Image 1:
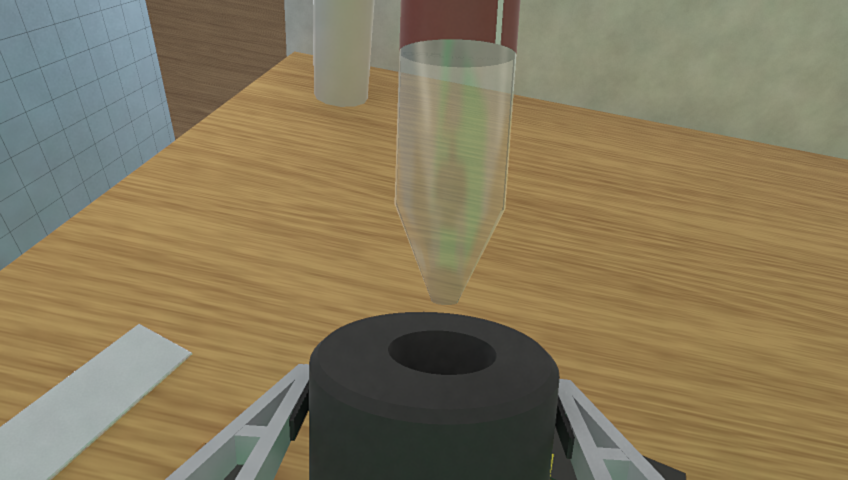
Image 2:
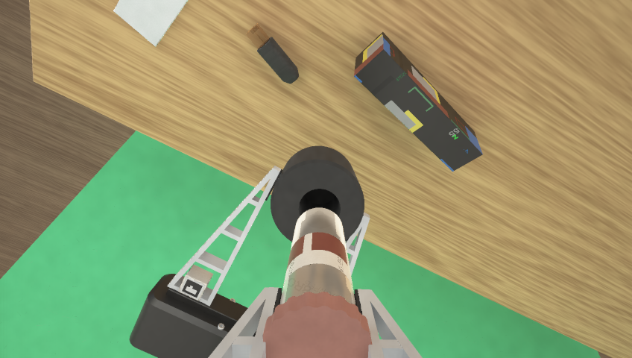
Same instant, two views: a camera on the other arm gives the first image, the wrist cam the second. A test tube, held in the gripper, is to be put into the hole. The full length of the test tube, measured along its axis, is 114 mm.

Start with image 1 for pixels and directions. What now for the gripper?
It's lined up and straight, so slide it straight in.

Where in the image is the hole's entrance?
(442, 350)

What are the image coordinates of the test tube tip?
(444, 301)

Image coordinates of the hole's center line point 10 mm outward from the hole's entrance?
(444, 311)

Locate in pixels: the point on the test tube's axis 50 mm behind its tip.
(455, 86)

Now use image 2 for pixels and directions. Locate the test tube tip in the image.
(319, 215)

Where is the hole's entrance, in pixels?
(319, 209)

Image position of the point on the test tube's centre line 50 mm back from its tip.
(318, 252)

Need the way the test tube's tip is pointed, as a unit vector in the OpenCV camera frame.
[0.02, -0.23, 0.97]

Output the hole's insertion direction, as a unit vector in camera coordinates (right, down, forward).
[0.02, -0.23, 0.97]

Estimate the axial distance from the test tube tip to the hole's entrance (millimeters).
12.6 mm

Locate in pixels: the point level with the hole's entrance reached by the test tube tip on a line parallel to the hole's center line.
(319, 209)

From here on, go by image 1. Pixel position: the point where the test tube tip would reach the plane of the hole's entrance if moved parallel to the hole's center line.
(442, 350)

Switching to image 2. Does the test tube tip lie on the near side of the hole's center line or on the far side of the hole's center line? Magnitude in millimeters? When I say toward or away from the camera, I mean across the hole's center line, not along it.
far side, 0.1 mm
